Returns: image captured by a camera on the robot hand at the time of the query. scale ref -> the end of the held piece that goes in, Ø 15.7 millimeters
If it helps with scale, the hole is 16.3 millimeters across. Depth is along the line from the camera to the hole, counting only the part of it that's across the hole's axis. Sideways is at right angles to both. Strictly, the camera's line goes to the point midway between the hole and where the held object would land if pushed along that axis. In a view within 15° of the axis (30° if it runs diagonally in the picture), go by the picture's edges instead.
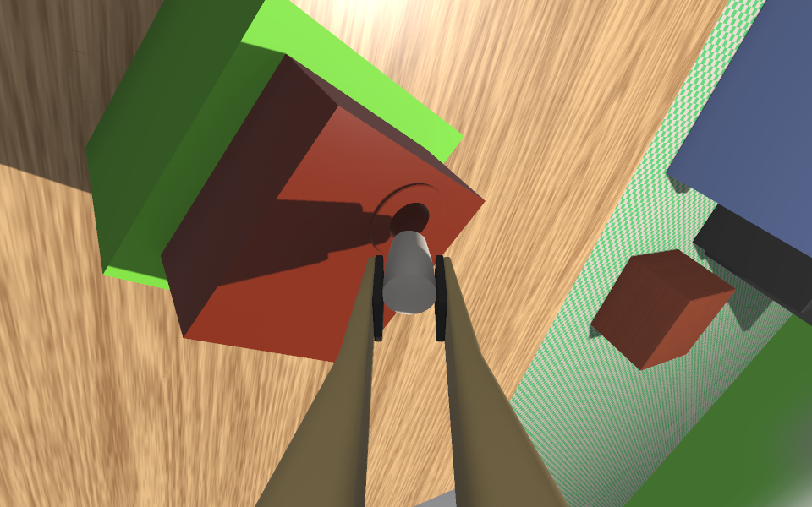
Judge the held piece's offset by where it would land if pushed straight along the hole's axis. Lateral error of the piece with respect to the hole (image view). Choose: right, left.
Left
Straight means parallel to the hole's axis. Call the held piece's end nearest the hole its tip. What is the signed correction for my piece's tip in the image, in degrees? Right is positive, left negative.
-22°
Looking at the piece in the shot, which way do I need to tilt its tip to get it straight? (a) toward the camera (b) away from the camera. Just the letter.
a
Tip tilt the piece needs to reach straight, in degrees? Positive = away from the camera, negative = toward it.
-19°
